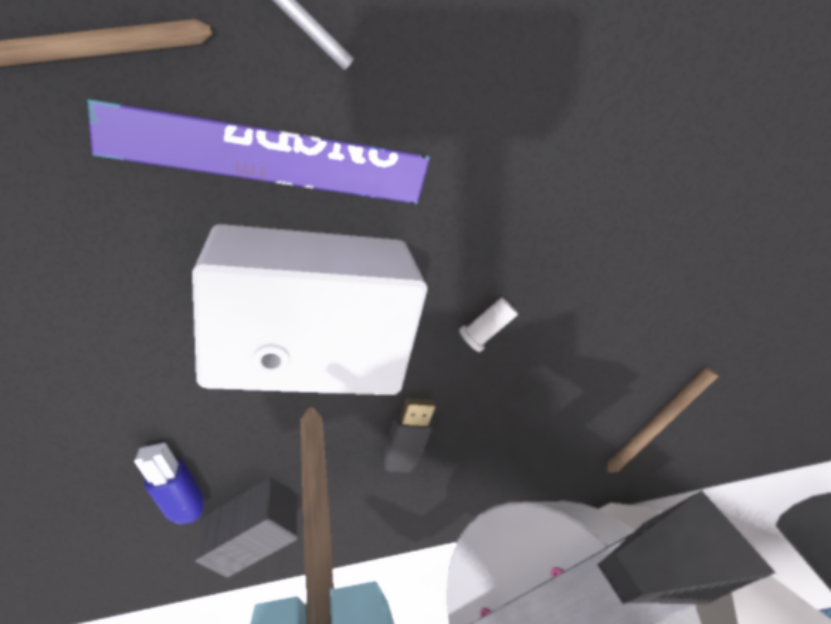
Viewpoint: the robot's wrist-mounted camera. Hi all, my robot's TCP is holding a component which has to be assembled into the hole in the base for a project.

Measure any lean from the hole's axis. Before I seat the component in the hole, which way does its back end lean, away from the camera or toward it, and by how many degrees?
Away from the camera, by 6.1 degrees.

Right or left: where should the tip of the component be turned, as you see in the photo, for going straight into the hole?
right

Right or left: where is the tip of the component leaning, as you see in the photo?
left

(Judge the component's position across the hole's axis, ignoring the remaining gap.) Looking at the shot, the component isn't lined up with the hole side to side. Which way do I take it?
Left

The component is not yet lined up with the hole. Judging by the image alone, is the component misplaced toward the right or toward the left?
Toward the right
